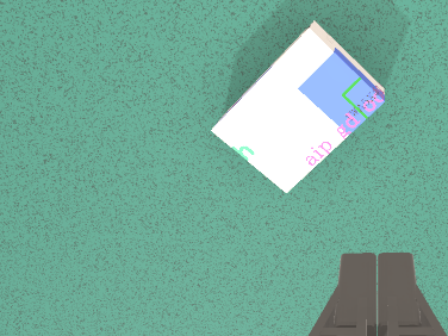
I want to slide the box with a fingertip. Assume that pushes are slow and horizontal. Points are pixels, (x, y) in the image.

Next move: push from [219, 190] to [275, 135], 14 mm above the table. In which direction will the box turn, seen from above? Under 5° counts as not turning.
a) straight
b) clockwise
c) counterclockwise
a
